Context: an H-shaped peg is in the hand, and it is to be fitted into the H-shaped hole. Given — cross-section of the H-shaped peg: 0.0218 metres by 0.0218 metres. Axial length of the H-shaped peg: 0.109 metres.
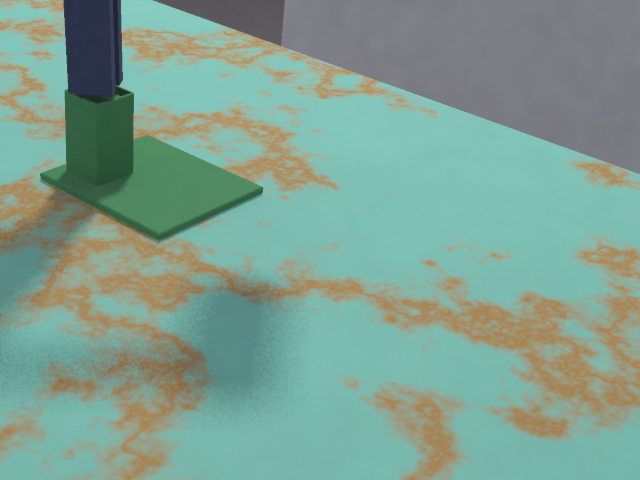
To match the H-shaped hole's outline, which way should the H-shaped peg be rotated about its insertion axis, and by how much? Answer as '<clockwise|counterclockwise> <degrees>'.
clockwise 34

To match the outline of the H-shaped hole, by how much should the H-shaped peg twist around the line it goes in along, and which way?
Clockwise, 34°.

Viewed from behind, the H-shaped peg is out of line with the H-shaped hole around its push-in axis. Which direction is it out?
Counterclockwise

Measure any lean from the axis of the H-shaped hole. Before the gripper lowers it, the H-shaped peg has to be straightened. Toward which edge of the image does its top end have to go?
Right

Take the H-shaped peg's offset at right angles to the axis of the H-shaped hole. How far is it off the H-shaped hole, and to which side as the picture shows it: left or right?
2 mm to the left

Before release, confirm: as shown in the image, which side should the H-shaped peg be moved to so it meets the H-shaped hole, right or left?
Right

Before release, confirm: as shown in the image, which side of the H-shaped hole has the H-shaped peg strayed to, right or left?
Left
